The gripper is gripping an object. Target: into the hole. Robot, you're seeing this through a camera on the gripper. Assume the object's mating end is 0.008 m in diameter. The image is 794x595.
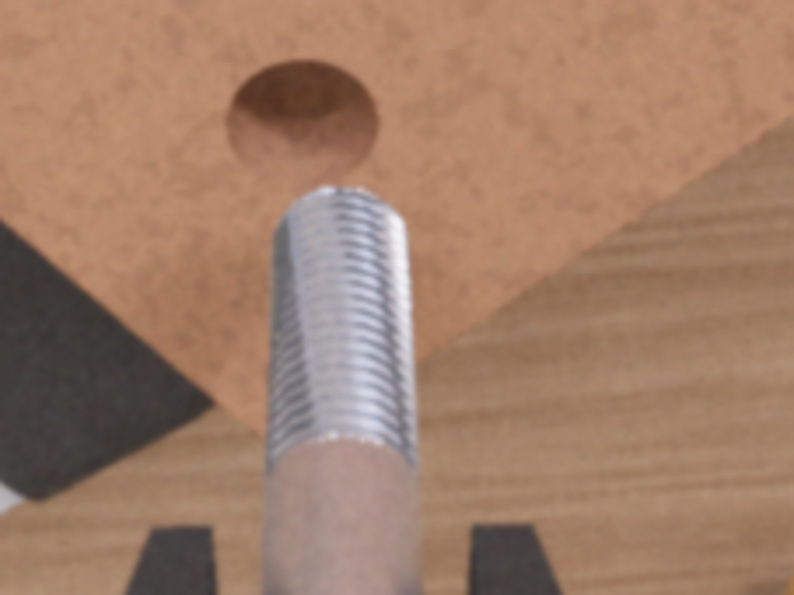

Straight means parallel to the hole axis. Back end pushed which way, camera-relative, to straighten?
Away from the camera.
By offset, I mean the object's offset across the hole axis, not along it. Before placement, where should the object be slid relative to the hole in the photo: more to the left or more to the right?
It should be slid more to the left.
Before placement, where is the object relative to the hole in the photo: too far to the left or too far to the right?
It's too far to the right.
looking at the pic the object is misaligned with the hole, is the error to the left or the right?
to the right
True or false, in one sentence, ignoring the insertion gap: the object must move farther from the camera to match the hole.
False, it must not move farther from the camera.
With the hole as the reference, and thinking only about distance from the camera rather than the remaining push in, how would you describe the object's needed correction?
Closer to the camera
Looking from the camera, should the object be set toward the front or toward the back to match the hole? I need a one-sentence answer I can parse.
It should be set toward the front.
